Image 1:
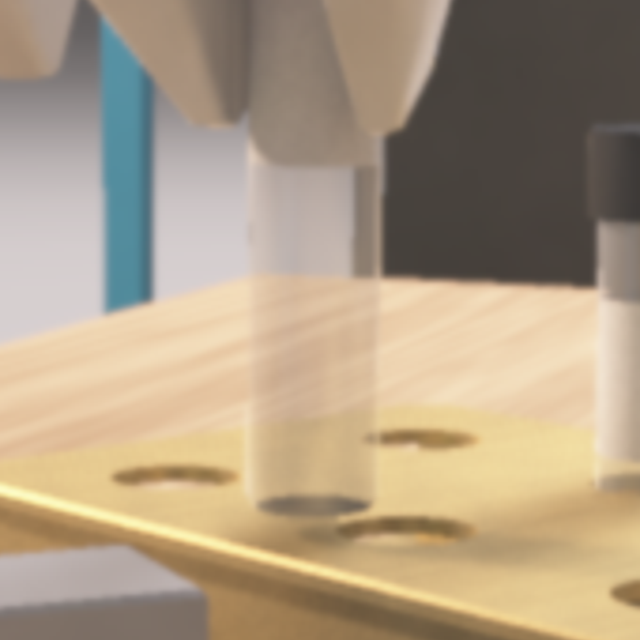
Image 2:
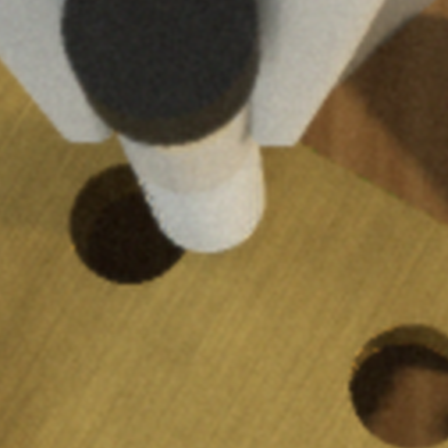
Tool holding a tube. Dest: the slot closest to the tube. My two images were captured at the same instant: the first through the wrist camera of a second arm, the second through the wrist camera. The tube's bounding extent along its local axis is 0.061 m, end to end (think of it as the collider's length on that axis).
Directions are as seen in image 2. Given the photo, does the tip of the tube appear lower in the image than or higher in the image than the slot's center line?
higher
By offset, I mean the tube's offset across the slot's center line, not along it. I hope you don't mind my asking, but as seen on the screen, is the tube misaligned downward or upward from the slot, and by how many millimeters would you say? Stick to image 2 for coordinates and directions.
Upward, 2.1 mm
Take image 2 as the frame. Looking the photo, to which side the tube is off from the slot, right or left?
Right
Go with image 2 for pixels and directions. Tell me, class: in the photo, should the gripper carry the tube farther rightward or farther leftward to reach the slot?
It should carry it farther leftward.
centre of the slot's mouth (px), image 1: (406, 530)
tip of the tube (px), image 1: (312, 506)
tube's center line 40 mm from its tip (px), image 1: (316, 48)
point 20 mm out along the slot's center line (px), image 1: (409, 304)
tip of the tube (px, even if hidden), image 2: (208, 197)
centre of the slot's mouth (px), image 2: (130, 223)
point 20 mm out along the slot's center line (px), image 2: (109, 182)
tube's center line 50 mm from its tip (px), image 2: (170, 66)
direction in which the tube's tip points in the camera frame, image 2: [0.08, 0.16, 0.98]
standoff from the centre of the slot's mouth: 2.0 mm
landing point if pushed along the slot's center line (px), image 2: (209, 201)
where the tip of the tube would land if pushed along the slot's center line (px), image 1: (312, 528)
